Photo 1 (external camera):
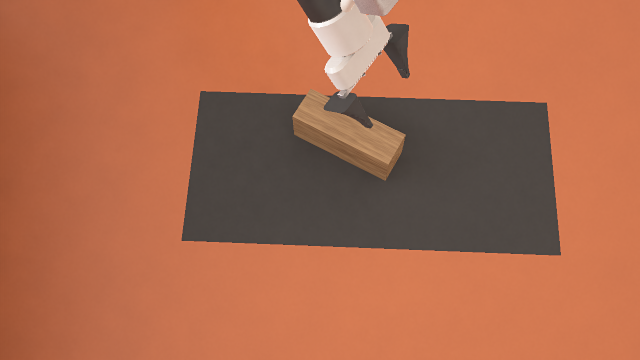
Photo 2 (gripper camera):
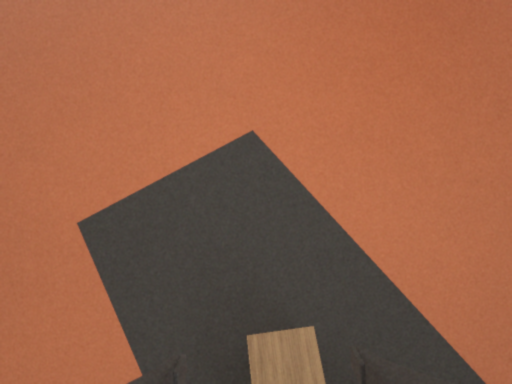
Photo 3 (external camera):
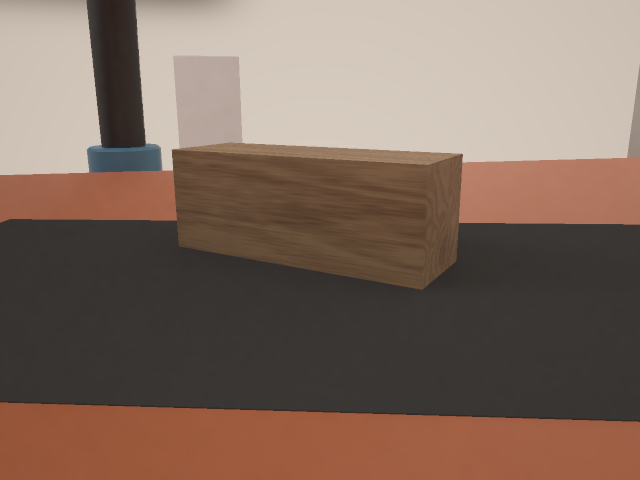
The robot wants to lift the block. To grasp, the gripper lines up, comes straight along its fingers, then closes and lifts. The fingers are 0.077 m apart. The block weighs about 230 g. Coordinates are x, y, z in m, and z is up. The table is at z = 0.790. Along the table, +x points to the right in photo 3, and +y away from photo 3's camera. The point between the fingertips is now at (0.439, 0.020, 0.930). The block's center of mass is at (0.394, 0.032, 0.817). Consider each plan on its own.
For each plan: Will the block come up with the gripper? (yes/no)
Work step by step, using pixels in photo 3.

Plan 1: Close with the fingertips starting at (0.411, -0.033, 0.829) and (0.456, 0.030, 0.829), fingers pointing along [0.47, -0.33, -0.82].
Open fingertips: (349, 206) and (429, 181)
Their height above the table: 0.039 m
Way in: clear.
The fingers overlap it by 0.022 m from their tips.
Width at the pads: 0.049 m
Once gripped, the pads press on it head-on.
Weight: about 230 g
Center of mass: (310, 203)
The pads can hold that.
Answer: yes

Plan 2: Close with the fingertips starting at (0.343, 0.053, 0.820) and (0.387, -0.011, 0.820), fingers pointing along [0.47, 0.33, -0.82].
Open fingertips: (218, 192) and (292, 216)
Their height above the table: 0.030 m
Way in: a finger hits the block at (177, 150).
Answer: no

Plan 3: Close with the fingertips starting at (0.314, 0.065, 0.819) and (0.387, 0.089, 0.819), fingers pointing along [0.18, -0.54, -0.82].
Open fingertips: (173, 189) and (300, 182)
Their height above the table: 0.029 m
Way in: clear.
The fingers overlap it by 0.028 m from their tips.
They meet a corner or a slope.
That's too steep for friction to hold.
Answer: no
